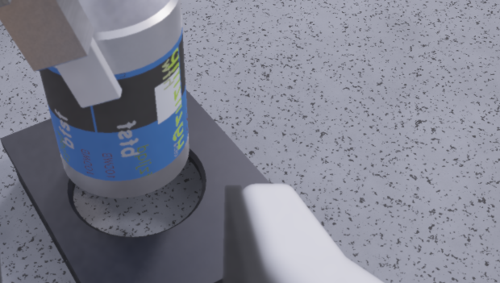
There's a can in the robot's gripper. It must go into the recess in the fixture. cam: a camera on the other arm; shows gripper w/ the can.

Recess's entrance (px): (136, 182)
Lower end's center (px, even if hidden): (126, 153)
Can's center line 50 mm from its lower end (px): (113, 71)
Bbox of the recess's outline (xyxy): [71, 136, 201, 233]
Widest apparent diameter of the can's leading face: 118 px
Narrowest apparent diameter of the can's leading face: 82 px
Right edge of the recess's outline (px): (201, 172)
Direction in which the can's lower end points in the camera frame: [0.05, 0.67, 0.74]
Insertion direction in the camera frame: [0.05, 0.65, 0.76]
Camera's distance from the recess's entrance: 33.4 cm
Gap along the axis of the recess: 11.8 mm
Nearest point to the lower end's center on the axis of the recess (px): (134, 165)
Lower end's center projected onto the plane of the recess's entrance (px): (128, 170)
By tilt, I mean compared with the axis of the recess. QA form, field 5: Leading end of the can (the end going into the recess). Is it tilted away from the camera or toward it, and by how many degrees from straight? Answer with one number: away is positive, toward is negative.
-2°
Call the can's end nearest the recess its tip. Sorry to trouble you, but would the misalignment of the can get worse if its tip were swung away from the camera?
No
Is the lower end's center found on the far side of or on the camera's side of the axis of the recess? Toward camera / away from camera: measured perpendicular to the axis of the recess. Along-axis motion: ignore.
Far side
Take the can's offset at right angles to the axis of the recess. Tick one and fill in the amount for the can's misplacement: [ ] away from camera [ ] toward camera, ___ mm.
Away from camera, 8.6 mm
